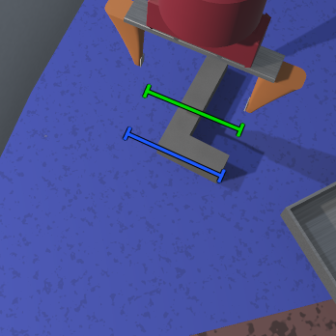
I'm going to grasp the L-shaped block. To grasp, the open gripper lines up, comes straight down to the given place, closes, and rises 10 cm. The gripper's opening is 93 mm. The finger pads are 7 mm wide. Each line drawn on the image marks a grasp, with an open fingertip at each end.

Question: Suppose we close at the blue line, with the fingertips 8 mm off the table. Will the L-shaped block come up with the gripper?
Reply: No
